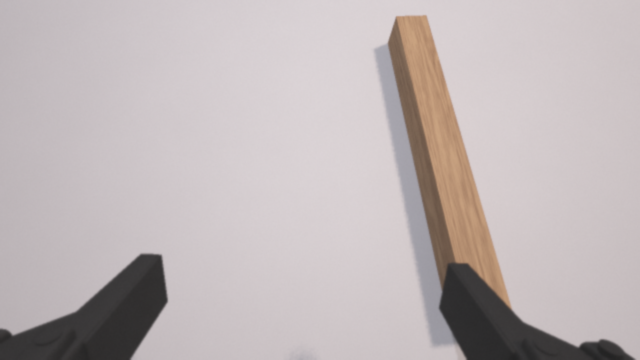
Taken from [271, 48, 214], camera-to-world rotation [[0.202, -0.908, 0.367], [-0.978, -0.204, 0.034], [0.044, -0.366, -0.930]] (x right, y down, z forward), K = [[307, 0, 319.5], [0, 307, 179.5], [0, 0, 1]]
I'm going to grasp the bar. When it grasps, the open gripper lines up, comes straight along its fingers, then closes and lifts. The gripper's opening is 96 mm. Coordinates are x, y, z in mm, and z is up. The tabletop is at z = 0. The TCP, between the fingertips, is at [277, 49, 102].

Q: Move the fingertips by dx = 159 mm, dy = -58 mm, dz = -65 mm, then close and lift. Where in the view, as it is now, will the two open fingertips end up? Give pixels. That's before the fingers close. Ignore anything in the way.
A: [366, 75] and [496, 81]

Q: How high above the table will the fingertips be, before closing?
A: 37 mm

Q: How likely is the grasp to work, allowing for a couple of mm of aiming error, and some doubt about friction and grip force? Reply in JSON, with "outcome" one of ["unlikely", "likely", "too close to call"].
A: {"outcome": "too close to call"}

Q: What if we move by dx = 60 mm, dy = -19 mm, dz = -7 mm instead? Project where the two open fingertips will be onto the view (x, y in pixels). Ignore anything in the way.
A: [268, 146] and [486, 155]

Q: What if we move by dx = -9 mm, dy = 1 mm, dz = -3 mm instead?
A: [155, 304] and [435, 311]

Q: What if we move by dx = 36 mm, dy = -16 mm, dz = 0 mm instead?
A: [242, 190] and [488, 199]
